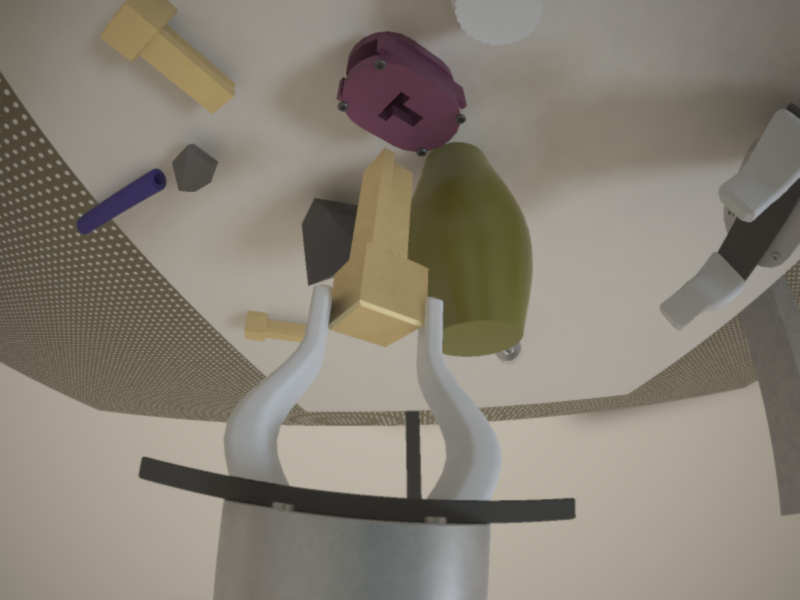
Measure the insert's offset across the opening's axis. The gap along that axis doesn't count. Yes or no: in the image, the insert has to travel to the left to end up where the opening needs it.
No
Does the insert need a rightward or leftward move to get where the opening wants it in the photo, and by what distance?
Rightward, 5 mm
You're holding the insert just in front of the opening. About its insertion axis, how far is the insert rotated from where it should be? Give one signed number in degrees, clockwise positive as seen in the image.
-5°
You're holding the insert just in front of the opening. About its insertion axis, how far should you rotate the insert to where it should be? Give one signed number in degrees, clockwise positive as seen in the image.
+5°
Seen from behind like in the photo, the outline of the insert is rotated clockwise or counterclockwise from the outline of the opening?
counterclockwise
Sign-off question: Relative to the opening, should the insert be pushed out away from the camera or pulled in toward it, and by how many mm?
In toward the camera, 7 mm
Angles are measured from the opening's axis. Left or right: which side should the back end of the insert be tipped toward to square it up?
Right
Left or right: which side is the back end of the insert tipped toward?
Left
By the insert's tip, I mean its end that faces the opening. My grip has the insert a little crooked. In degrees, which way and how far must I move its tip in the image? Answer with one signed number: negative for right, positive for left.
4°
